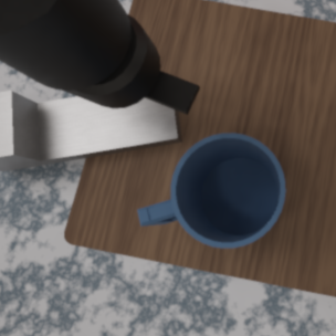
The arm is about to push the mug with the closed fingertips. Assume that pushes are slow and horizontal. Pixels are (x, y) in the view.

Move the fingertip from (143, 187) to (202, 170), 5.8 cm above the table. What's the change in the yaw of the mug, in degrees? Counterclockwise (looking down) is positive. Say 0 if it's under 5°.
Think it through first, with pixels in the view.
In the view, it goes mostly right.
The center of mass is at (228, 195). Projected to the push's height, it's at (224, 194).
The push's line passes above the center of mass.
Pushing right, above the center of mass, turns it clockwise.
Answer: -24
